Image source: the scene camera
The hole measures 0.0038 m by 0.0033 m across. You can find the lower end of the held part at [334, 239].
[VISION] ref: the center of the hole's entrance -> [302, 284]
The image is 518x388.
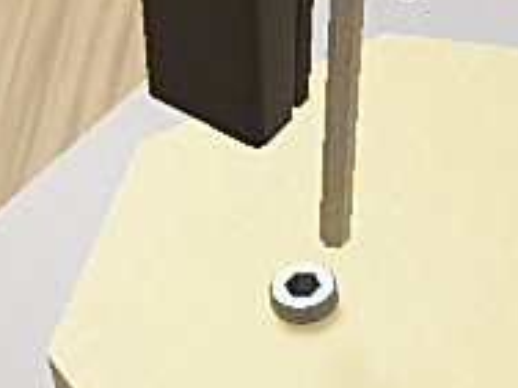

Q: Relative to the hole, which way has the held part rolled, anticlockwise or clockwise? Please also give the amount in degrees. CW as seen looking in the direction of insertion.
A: Can't tell exactly from this view: somewhere between 5° clockwise and 24° anticlockwise. A closer look or another angle would help.
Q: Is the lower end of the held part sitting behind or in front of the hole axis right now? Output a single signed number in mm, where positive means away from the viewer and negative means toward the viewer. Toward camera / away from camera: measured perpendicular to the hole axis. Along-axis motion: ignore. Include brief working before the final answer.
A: Tip at [334, 239], hole at [302, 284]
Gap along the axis ≈ 9.7 mm
Pushed straight in, it lands at [342, 304]
Its miss has a component of 24.8 px toward the viewer
Scale that way ≈ 6.91 px/mm
Offset = 24.8 / 6.91 = 3.6 mm
Final answer: -3.6
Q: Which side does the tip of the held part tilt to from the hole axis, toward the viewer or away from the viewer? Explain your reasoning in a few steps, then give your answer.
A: If it were straight, the held part would be seen about 45° from end-on
It's seen about 42° from end-on
Its tail end leans 45 - 42 = 3° toward the viewer, so its tip points away from the viewer
Final answer: away
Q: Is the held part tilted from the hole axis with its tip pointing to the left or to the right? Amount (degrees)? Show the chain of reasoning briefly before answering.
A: Tip at [334, 239]
30 mm back along its center line: [345, 24]
If it were straight, that would be at [306, 16]
The difference has a component of 38.1 px to the right
At about 10.71 px/mm, that's 38.1 / 10.71 = 3.6 mm
Its tail end leans asin(3.6 / 30) = 7° that way, so its tip points to the left
Final answer: left, 7°
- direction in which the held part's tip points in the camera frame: [-0.13, 0.68, 0.72]
